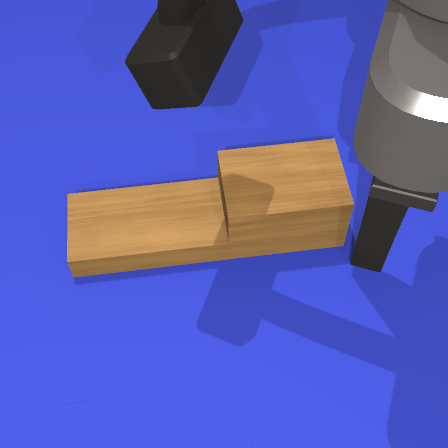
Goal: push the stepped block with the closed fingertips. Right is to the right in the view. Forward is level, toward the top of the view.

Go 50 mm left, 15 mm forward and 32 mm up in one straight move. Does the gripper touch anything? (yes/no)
yes
